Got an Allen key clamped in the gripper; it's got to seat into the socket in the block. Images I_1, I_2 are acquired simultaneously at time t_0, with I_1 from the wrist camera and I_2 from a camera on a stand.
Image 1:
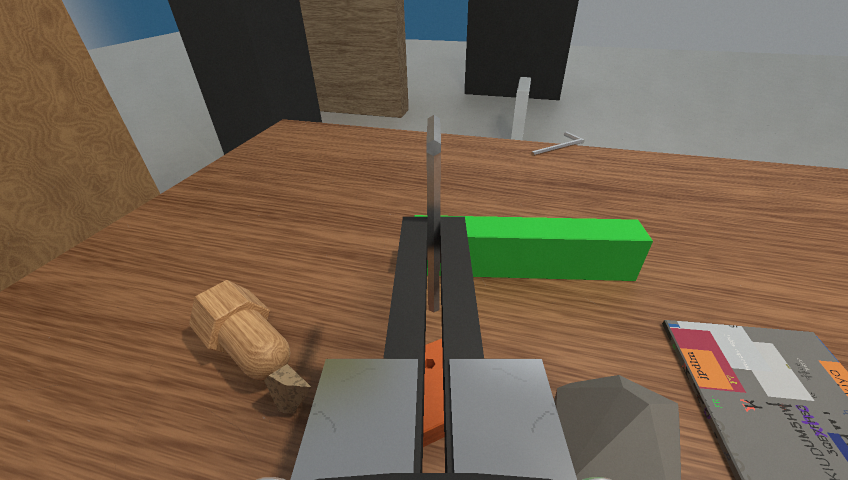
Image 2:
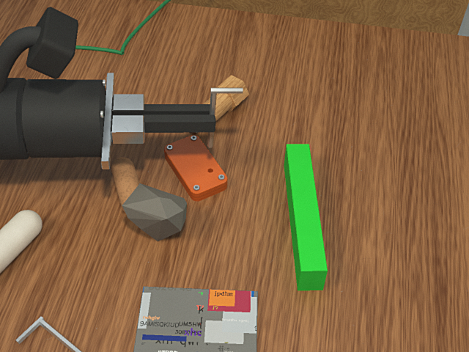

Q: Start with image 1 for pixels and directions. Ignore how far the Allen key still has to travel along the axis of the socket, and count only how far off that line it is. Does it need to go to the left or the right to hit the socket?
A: left
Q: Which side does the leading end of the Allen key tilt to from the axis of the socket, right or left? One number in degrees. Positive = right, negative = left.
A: -0.3
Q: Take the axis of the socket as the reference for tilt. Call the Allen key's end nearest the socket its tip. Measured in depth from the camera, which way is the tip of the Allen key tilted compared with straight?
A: Toward the camera
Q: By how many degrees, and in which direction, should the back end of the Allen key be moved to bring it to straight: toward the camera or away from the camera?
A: 3.4°, toward the camera
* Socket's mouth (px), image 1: [429, 363]
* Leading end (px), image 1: [433, 308]
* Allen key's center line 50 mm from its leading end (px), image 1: [433, 186]
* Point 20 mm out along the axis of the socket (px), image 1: [428, 333]
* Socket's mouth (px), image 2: [210, 170]
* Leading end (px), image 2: [210, 146]
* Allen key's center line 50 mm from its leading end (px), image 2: [213, 102]
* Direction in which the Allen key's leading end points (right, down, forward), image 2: [-0.07, 0.64, 0.77]
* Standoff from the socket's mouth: 34 mm
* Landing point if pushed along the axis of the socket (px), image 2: [210, 172]
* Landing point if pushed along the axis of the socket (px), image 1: [434, 363]
